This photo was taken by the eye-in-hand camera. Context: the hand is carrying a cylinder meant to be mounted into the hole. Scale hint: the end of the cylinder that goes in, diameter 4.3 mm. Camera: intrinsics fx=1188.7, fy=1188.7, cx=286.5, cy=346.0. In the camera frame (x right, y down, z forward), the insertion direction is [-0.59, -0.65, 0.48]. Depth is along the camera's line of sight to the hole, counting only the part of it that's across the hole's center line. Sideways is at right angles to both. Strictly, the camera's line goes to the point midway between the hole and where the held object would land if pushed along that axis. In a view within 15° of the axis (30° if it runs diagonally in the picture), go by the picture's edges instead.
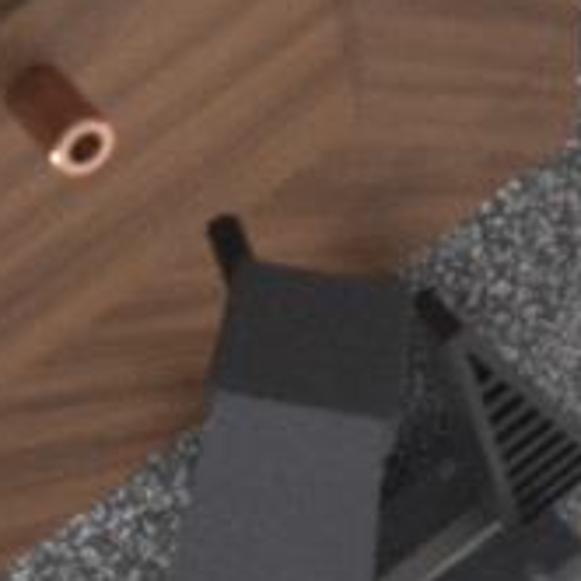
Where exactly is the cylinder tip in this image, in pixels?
(223, 227)

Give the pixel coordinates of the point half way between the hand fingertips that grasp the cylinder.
(309, 360)

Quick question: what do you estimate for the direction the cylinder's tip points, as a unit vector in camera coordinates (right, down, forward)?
[-0.29, -0.75, 0.59]

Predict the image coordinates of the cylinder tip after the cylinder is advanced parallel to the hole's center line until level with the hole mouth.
(129, 126)

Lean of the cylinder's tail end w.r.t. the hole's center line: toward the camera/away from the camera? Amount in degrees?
Unclear from this view: somewhere between 22 deg toward and 9 deg away. A closer look or another angle would help.

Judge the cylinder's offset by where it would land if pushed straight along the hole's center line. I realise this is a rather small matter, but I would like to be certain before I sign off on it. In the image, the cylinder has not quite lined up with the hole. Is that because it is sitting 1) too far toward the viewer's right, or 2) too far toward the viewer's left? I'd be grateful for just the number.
1
